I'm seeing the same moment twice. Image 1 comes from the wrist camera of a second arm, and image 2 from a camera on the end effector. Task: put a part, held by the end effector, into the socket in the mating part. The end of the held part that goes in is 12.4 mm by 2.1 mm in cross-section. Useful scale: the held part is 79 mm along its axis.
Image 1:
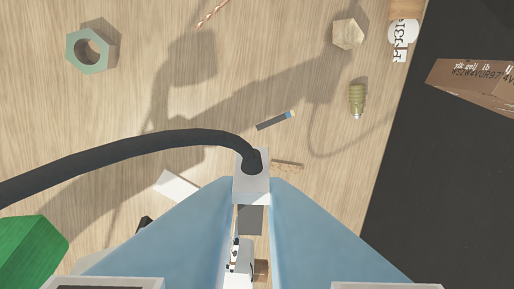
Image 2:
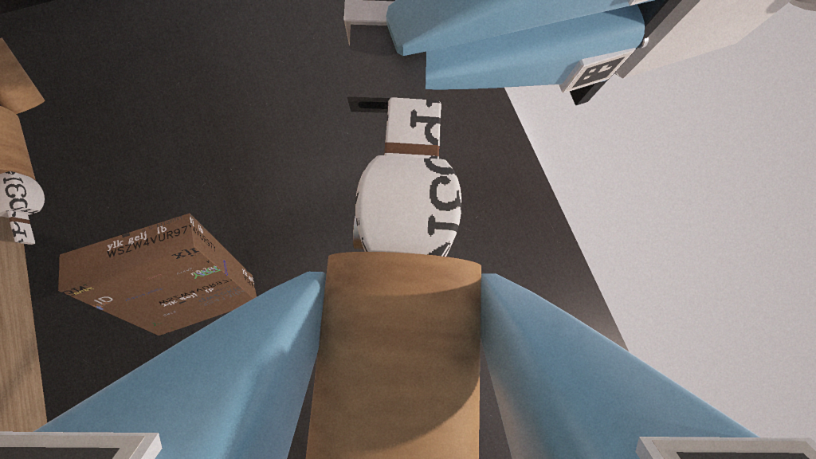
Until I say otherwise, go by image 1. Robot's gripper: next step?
Tilt the part's back end 7° right and 2° towards the camera, pivoting on its leading end. Shift the part 4.8 mm right and 6.7 mm away from the camera. Then guide it straight in.
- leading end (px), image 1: (237, 230)
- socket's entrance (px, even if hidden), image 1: (250, 213)
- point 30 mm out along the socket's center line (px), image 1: (249, 254)
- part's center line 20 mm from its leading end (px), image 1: (232, 256)
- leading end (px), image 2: (414, 101)
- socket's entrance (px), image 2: (386, 105)
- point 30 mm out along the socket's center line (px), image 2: (382, 224)
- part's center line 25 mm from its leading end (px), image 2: (408, 200)
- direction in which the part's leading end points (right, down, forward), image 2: [0.06, -0.96, 0.28]
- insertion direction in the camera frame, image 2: [0.03, -0.99, 0.16]
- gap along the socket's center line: 0.8 mm
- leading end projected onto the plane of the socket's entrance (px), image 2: (415, 98)
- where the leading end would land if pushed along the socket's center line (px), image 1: (237, 229)
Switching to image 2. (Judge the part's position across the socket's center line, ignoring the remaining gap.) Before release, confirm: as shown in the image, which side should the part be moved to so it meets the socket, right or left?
Left
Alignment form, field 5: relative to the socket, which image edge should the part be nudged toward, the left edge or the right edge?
Left edge
